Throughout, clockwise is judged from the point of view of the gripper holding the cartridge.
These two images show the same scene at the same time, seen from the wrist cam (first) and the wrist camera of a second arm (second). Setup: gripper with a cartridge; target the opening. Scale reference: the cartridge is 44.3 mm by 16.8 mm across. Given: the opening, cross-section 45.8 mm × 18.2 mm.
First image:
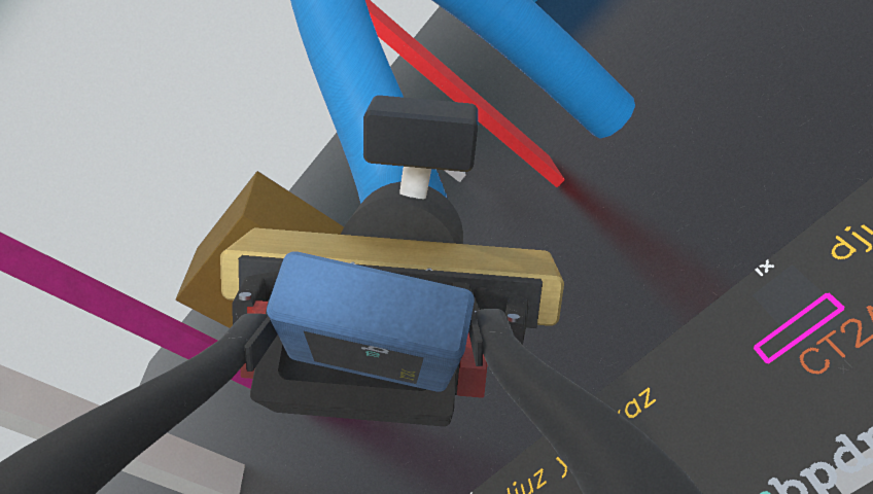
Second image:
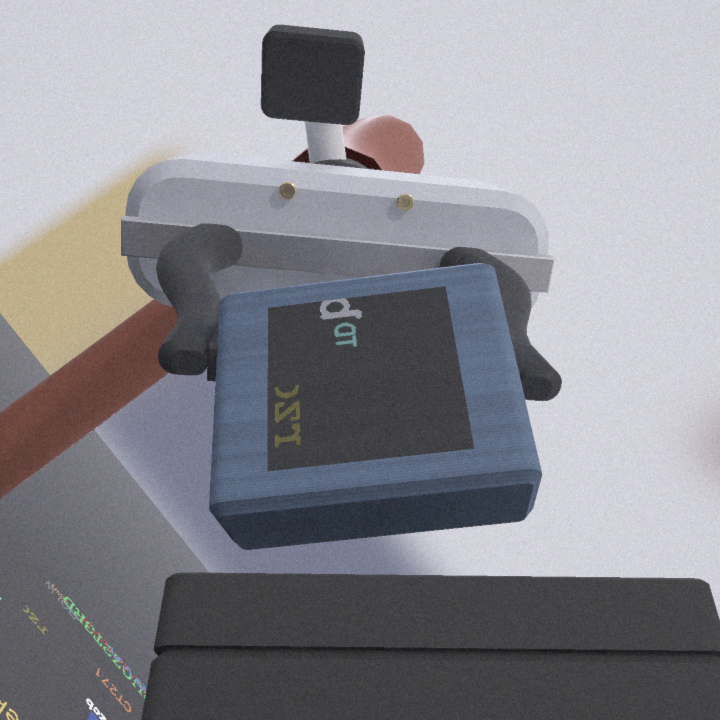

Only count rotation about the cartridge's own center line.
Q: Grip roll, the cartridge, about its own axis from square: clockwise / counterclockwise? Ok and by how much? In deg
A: 13° clockwise

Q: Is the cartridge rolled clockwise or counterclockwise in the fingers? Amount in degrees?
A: 13° clockwise

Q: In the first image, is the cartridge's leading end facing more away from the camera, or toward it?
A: Away
